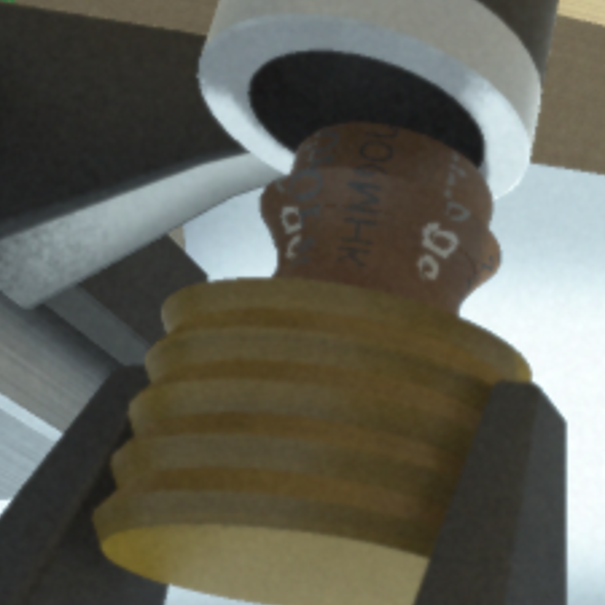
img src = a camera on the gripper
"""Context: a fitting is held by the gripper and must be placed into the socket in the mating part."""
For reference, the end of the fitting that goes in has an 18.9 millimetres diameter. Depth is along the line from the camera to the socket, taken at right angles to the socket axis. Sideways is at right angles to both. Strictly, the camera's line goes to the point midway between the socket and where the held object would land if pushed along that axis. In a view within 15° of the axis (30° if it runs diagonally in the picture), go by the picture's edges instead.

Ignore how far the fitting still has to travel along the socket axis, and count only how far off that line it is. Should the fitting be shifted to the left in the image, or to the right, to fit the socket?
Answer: It should be shifted to the left.
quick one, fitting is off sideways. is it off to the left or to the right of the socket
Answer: to the right
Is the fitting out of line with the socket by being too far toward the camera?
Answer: No
